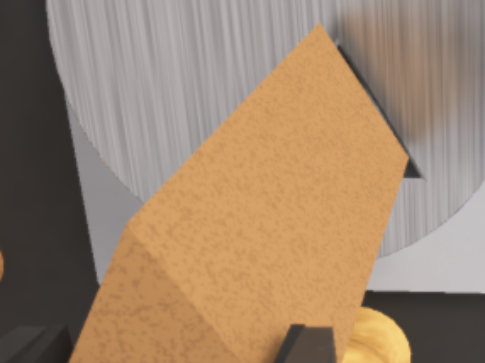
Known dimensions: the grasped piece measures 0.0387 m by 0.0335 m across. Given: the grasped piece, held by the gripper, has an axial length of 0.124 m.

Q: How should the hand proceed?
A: Swing the grasped piece's rear end 2 degrees to the left and 5 degrees toward the top of the picture, pivoting on its tip. Shift the grasped piece 1.6 mm to the right and 7.0 mm toward the bottom of the picture. Then slide it straight in.

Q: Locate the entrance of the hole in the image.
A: [343, 134]

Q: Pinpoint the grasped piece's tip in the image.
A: [328, 114]

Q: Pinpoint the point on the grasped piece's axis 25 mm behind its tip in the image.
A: [308, 146]

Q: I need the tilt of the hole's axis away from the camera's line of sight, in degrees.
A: 18

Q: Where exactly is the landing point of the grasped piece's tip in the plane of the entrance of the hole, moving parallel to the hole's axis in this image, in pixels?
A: [335, 107]

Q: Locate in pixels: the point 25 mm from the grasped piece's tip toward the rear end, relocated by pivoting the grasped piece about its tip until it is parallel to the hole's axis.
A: [303, 137]

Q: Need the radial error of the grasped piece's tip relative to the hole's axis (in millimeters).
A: 7.2
